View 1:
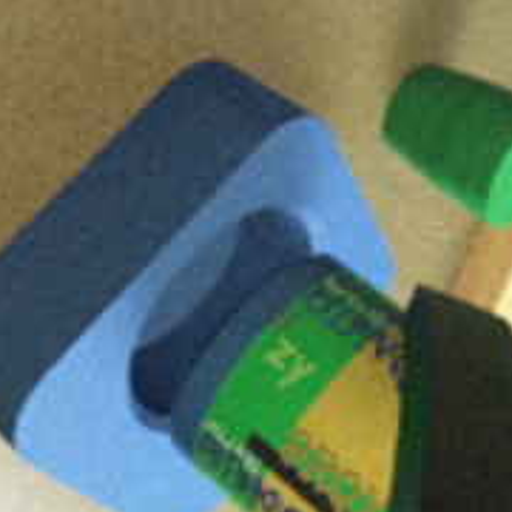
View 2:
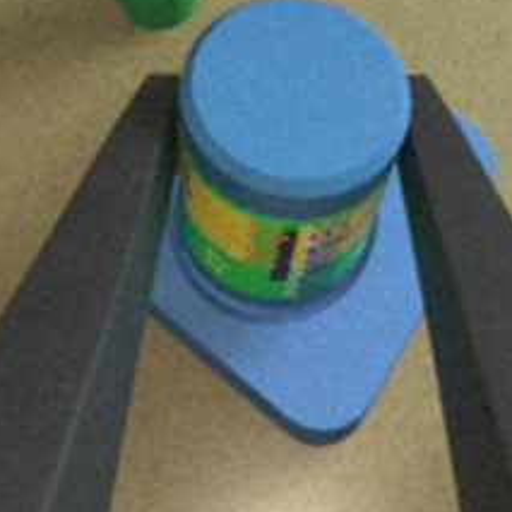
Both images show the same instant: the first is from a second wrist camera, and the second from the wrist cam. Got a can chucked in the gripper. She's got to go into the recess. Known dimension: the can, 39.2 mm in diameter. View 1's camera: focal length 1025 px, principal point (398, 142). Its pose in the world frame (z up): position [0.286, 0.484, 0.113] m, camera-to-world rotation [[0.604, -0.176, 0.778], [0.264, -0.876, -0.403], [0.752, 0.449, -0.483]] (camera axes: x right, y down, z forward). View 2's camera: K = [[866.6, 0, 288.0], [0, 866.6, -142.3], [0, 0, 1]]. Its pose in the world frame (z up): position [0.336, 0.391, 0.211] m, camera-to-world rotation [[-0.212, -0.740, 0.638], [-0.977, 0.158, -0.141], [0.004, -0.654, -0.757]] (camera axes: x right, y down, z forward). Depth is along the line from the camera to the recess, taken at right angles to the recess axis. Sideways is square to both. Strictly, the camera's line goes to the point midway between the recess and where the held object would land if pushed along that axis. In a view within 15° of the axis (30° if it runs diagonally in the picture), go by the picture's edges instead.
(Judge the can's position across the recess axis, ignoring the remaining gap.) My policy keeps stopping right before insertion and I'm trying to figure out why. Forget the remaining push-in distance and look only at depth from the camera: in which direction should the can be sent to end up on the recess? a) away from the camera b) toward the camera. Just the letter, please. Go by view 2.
a

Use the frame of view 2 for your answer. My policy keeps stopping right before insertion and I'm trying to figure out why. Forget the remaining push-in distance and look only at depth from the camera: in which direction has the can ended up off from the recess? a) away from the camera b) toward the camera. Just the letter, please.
b

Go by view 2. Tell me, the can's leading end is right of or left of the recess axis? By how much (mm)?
0 mm

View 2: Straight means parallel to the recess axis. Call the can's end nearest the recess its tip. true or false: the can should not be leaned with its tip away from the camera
false

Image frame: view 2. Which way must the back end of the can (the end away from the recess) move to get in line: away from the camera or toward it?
Toward it
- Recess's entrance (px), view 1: (235, 319)
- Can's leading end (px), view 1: (252, 345)
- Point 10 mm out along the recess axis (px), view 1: (276, 352)
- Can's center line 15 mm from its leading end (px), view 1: (320, 402)
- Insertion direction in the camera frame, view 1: [-0.75, -0.45, 0.48]
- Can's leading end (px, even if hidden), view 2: (272, 211)
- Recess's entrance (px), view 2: (272, 208)
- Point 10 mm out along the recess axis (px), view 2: (272, 191)
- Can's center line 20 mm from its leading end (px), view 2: (281, 162)
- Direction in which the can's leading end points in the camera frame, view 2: [-0.10, 0.74, 0.67]
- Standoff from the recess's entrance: 7 mm
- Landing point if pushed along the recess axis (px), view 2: (272, 223)
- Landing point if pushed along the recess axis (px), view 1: (222, 322)
